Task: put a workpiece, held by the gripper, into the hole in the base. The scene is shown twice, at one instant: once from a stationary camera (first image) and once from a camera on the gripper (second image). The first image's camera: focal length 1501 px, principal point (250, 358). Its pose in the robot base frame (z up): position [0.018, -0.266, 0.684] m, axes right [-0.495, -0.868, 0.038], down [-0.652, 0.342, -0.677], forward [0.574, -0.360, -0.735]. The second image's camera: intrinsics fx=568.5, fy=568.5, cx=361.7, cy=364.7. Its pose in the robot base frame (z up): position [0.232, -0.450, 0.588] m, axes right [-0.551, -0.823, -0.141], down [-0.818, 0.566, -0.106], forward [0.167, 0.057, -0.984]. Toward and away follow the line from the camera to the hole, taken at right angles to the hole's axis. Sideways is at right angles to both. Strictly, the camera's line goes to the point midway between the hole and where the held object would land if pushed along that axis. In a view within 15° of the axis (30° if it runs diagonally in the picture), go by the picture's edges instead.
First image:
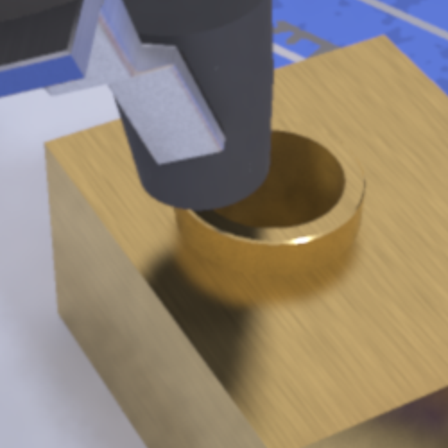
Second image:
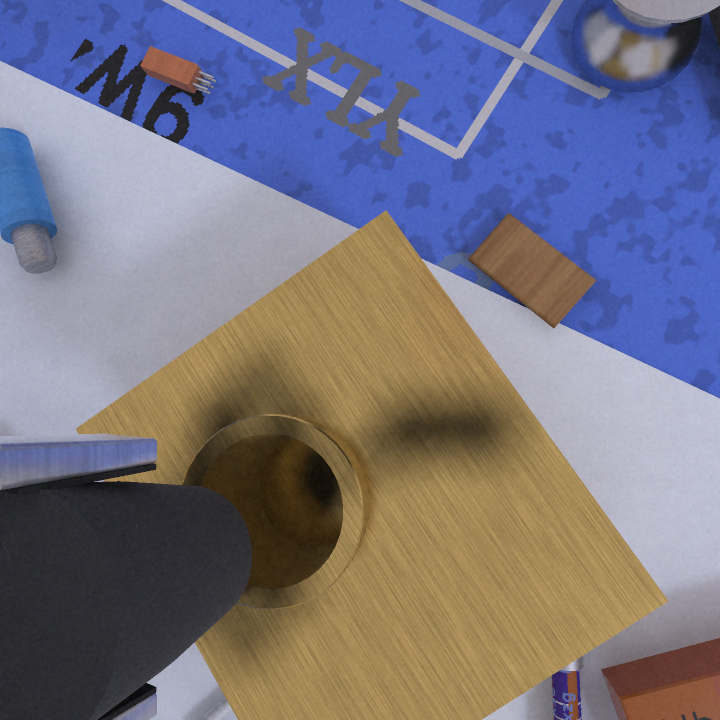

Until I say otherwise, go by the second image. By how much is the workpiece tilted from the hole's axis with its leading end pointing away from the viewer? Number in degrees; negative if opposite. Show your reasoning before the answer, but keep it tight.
If it were straight, the workpiece would be seen about 27° from end-on
It's seen about 33° from end-on
Its tail end leans 33 - 27 = 6° away from the viewer, so its leading end points toward the viewer
So: -6

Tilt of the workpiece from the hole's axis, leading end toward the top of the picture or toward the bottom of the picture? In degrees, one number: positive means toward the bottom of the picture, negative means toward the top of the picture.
4

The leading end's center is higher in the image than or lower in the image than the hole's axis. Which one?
Lower

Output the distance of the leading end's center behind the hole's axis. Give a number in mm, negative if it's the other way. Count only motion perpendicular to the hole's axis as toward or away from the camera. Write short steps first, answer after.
The second image: leading end at (190, 554), hole at (268, 510)
The first image: leading end at (203, 167), hole at (270, 177)
Let g be the gap along the axis, d the offset away from the second image's camera, and s the offset downward in the second image
s ≈ 1.1 mm
In the second image it looks 18.5 mm out along the axis: 0.33 g + 0.95 d - 0.01 s = 18.5
In the first image it looks 1.2 mm out along the axis: 0.76 g - 0.27 d - 0.59 s = 1.2
Solving: g = 8.3 mm, d = 16.6 mm
So: 16.6

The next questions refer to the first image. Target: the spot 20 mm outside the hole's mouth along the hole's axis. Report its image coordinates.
(274, 107)

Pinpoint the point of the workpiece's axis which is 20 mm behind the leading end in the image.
(194, 92)

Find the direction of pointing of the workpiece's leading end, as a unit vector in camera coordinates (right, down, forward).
[0.08, 0.70, 0.71]

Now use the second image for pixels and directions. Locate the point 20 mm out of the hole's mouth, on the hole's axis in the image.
(236, 525)

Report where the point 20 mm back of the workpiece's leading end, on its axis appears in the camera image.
(129, 575)

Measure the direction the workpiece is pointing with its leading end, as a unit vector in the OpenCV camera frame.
[0.25, 0.13, 0.96]

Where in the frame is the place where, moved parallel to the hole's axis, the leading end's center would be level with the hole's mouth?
(206, 546)

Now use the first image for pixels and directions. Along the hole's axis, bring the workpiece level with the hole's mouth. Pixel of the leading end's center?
(203, 196)
